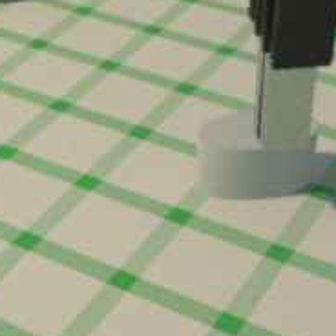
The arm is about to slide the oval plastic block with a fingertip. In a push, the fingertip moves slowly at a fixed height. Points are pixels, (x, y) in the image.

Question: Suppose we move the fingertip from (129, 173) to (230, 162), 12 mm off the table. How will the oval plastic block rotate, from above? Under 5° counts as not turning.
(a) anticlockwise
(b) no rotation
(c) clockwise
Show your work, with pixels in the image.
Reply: In the image, it goes mostly right.
The center of mass is at (256, 154). Projected to the push's height, it's at (255, 159).
The push's line passes through the center of mass.
Pushing right, through the center of mass, slides it with almost no turn.
Answer: b
